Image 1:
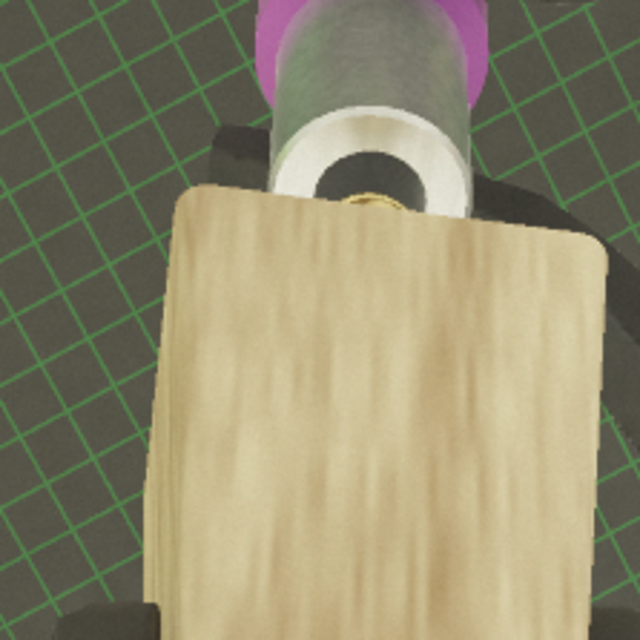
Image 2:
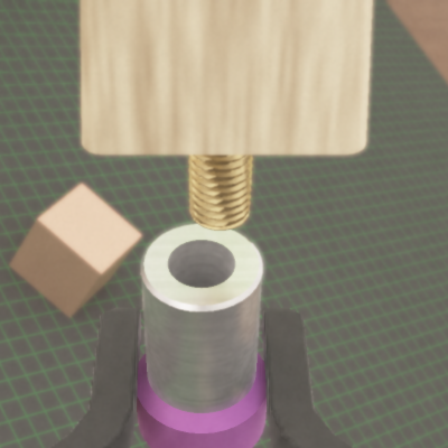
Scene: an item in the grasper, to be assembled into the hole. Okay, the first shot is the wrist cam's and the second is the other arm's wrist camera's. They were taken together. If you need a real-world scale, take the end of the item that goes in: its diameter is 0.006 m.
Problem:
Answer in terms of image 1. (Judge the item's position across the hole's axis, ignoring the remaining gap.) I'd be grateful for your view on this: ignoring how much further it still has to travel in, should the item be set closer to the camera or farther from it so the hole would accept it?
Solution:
farther
